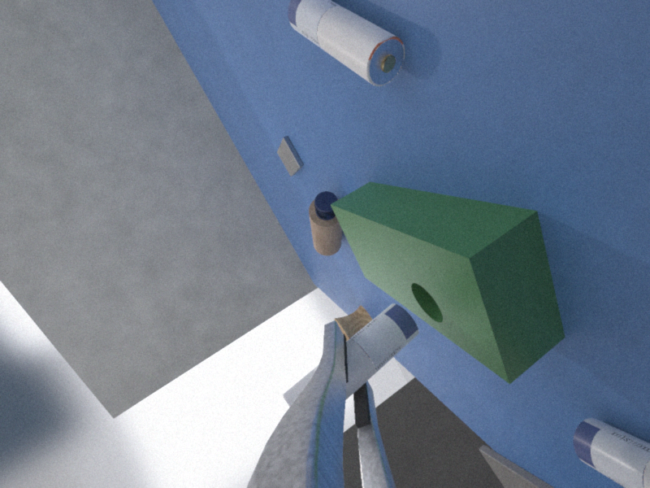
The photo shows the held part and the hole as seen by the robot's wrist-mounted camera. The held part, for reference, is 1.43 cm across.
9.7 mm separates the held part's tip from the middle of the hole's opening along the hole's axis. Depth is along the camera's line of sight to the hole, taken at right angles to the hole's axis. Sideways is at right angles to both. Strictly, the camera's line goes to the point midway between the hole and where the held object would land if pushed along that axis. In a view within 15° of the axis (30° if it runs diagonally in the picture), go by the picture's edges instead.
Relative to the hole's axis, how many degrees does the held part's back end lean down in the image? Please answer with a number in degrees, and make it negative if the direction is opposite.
4.6
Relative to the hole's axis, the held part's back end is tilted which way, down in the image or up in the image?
down
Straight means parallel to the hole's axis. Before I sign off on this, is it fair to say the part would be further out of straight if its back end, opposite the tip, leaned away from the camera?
No
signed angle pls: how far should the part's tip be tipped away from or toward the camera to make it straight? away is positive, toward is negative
-7.2°
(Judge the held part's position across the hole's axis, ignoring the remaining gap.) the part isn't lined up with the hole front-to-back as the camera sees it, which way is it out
back, away from the camera
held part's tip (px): (404, 319)
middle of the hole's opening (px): (426, 302)
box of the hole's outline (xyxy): [411, 283, 442, 322]
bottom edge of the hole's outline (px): (441, 322)
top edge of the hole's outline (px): (412, 283)
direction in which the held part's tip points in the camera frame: [0.78, -0.51, 0.37]
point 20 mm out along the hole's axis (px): (383, 333)
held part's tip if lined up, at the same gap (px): (405, 317)
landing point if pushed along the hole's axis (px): (424, 304)
